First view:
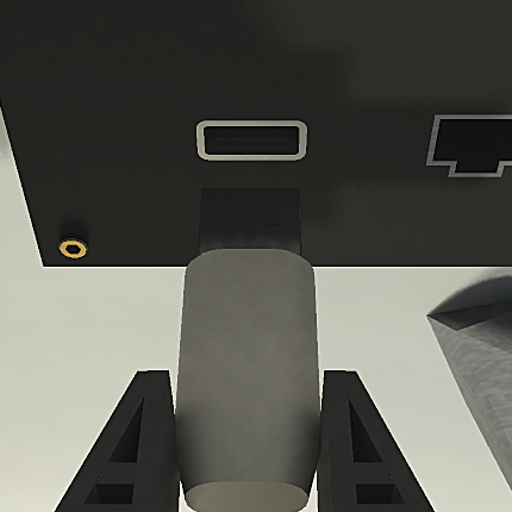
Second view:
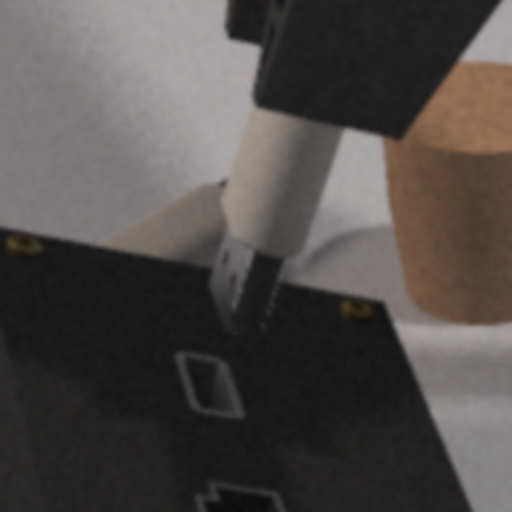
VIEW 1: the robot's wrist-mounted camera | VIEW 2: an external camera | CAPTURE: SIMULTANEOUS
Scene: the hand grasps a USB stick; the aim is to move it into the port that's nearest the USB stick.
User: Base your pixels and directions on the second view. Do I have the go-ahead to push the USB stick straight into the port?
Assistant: Yes. It's lined up and straight, so guide it straight in.
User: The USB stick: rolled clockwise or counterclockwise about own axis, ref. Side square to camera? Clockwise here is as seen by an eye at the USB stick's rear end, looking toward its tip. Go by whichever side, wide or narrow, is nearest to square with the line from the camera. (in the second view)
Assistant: counterclockwise
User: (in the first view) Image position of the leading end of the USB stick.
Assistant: (250, 199)
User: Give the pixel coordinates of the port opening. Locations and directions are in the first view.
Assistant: (251, 140)
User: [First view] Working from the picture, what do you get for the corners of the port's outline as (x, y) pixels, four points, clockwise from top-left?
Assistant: (203, 126), (299, 126), (298, 154), (205, 154)
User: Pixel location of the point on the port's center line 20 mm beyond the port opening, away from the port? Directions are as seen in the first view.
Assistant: (250, 255)
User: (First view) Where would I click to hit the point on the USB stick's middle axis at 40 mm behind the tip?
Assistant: (246, 495)
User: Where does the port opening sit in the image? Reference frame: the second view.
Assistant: (209, 385)
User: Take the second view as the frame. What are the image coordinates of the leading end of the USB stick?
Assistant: (234, 311)
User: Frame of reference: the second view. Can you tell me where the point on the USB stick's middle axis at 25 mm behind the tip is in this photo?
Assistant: (292, 134)
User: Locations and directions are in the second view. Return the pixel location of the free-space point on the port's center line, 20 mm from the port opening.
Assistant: (254, 248)
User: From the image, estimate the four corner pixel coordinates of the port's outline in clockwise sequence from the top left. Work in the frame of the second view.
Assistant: (181, 355), (219, 362), (237, 414), (198, 408)
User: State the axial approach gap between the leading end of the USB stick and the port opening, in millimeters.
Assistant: 10.8 mm
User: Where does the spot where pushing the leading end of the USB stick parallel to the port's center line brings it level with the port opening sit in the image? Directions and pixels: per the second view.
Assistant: (209, 385)
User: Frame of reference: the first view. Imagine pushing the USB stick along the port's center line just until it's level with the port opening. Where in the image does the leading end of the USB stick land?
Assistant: (251, 139)
